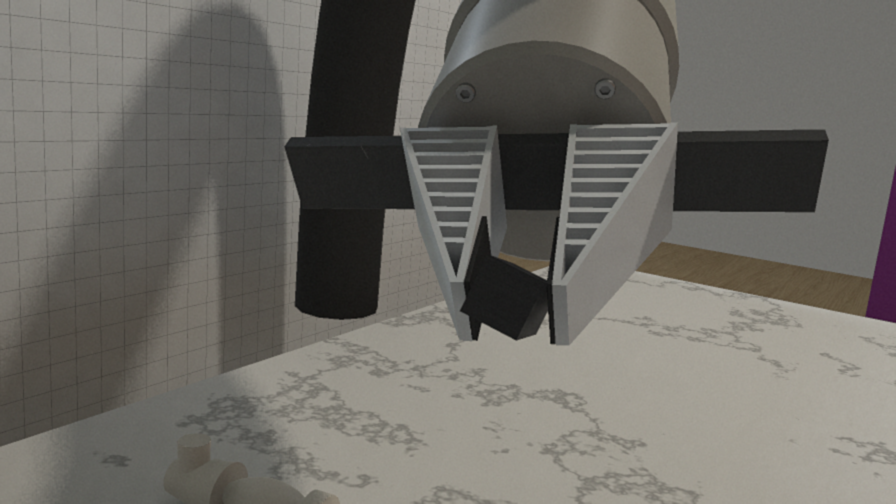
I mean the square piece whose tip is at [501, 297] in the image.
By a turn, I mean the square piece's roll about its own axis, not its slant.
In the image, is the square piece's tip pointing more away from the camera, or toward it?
Toward
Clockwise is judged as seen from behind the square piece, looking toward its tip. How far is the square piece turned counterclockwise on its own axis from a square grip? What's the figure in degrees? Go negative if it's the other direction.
25
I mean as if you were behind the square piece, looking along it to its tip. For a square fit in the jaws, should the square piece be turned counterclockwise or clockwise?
Clockwise
